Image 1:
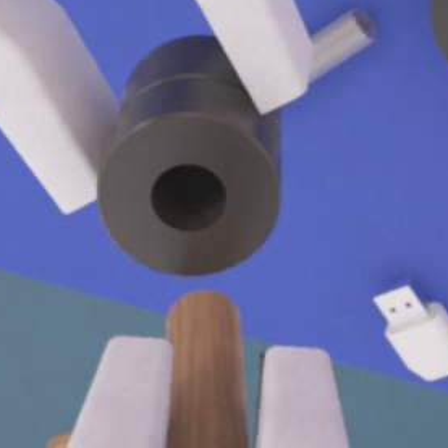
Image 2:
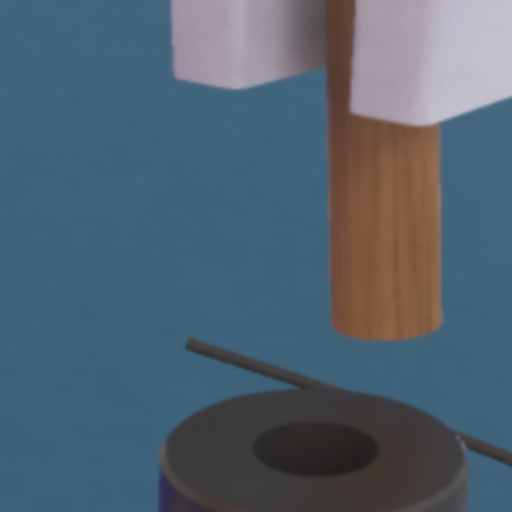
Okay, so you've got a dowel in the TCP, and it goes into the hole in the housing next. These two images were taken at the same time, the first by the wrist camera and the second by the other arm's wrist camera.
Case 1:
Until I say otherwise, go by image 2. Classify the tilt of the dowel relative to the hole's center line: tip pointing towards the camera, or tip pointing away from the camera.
Towards
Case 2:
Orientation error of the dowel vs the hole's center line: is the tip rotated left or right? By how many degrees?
Right, 3 degrees
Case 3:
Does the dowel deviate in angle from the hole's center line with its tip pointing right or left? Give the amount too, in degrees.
Right, 3 degrees
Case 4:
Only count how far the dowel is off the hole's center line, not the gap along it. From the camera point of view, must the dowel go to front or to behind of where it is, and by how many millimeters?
To front, 12 mm
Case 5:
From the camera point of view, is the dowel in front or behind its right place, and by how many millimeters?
Behind, 12 mm
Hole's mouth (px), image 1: [188, 198]
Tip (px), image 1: [203, 321]
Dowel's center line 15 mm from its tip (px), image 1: [205, 415]
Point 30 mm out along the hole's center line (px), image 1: [161, 375]
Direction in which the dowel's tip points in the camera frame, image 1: [-0.10, -0.32, 0.94]
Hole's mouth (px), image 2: [315, 448]
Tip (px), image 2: [386, 322]
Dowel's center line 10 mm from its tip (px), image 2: [384, 186]
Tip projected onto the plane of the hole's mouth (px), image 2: [383, 377]
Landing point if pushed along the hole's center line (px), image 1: [206, 298]
